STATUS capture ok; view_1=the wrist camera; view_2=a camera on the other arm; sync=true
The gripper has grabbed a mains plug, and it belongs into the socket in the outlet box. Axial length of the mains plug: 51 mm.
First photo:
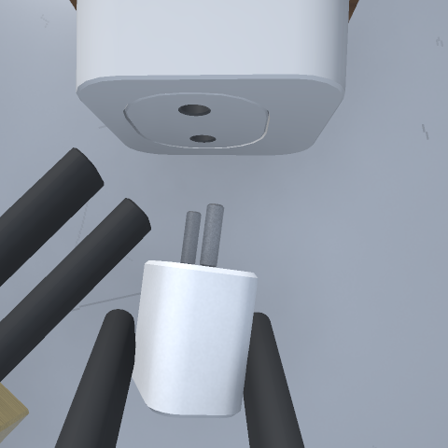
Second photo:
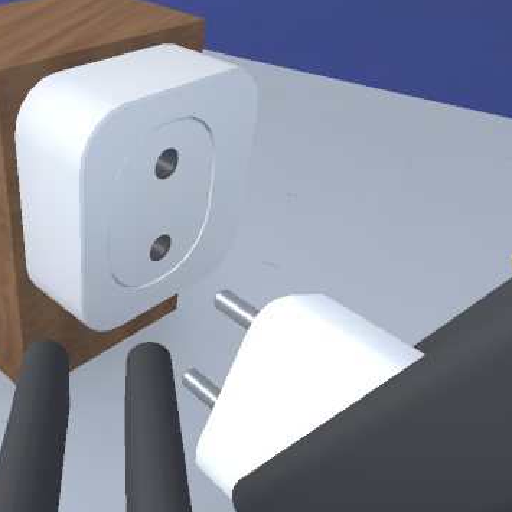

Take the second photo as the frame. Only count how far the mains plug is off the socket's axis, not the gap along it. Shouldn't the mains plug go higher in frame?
Yes
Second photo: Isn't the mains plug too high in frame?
No
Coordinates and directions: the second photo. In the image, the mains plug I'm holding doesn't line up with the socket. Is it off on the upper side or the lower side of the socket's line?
lower
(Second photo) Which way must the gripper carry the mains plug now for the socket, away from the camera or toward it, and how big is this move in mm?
Toward the camera, 16.3 mm.
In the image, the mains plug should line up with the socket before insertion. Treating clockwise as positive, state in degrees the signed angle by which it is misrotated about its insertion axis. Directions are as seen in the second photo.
+23°
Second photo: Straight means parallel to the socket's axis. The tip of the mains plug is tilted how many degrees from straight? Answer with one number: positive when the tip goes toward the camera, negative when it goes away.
-6°
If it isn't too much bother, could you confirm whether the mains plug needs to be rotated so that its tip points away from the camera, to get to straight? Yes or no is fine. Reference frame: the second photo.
No
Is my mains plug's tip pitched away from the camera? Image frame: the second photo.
Yes.
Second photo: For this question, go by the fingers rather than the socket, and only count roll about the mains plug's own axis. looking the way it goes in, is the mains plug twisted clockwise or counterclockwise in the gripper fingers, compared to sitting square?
clockwise
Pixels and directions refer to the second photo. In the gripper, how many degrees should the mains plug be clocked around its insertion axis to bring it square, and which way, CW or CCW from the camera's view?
17° CCW
